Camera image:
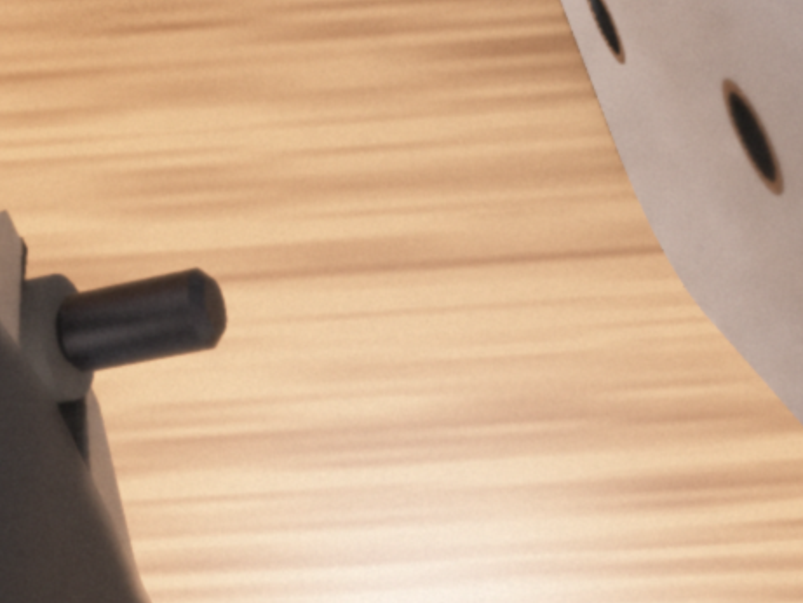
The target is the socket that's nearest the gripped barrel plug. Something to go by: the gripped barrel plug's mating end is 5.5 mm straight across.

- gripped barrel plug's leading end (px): (215, 305)
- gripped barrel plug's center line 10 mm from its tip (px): (80, 332)
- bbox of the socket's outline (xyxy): [729, 91, 777, 182]
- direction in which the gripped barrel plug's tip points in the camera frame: [0.89, -0.23, -0.39]
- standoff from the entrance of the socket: 34.3 mm
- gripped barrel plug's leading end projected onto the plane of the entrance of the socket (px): (712, 105)

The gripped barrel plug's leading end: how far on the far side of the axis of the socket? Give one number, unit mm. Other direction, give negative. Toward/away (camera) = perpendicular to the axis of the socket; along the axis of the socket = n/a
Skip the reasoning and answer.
6.6

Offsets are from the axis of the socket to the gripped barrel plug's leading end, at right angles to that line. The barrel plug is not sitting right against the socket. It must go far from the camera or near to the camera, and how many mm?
Near to the camera, by 6.6 mm.

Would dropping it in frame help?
Yes

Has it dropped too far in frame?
No

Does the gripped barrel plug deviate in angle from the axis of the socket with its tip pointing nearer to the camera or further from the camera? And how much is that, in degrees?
nearer, 15°

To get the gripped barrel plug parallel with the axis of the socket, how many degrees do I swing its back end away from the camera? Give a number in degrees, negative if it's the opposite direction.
-15

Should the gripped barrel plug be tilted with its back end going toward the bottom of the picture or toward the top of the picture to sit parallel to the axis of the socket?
down

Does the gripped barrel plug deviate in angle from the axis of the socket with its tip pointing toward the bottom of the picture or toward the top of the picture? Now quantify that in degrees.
down, 10°
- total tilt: 18°
